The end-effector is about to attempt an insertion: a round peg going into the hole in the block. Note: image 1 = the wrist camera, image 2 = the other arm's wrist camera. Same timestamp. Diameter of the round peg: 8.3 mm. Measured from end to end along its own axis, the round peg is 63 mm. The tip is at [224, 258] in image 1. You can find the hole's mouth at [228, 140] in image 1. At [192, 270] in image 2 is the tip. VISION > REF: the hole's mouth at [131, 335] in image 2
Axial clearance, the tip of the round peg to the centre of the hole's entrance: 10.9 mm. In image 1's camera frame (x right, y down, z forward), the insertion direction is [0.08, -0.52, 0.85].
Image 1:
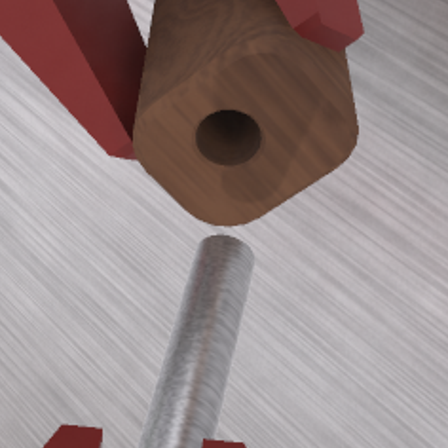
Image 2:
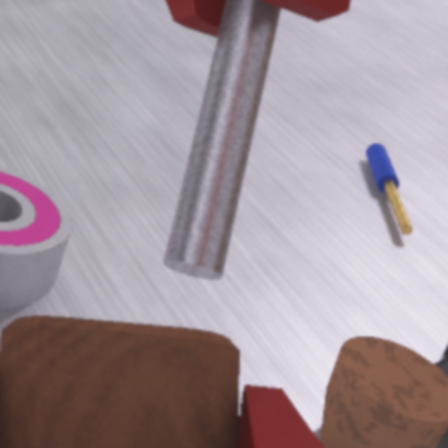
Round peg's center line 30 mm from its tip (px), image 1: [178, 434]
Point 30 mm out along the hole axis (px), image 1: [225, 277]
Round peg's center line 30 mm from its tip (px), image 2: [238, 71]
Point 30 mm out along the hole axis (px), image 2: [146, 110]
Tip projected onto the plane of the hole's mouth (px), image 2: [188, 352]
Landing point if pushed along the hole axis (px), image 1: [226, 211]
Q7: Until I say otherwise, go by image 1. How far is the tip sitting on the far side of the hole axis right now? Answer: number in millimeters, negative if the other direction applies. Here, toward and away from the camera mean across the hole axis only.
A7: +12
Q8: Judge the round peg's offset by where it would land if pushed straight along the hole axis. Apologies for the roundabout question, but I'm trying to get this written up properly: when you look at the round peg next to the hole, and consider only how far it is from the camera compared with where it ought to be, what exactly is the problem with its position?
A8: It's too far from the camera
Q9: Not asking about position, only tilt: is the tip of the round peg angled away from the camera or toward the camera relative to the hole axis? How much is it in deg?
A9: Toward, 5.0°
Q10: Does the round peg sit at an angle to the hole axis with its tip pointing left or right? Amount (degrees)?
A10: Right, 9.1°
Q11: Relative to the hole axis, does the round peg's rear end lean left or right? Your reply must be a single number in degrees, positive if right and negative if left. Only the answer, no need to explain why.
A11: -9.1
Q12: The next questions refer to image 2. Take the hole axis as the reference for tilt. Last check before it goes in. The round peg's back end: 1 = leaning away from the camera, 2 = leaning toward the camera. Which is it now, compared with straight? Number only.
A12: 2
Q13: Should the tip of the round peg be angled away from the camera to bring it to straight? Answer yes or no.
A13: no
